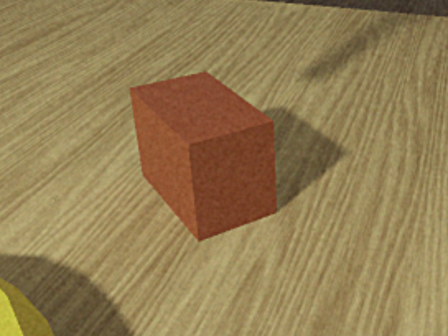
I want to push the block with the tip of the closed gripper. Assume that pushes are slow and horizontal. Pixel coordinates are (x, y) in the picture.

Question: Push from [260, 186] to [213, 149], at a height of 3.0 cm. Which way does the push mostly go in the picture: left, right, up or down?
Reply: left

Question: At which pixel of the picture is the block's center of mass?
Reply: [202, 150]

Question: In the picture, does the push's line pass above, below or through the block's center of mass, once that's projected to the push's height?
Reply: Through it

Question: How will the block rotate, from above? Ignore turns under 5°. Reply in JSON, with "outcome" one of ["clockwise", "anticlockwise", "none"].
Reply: {"outcome": "none"}
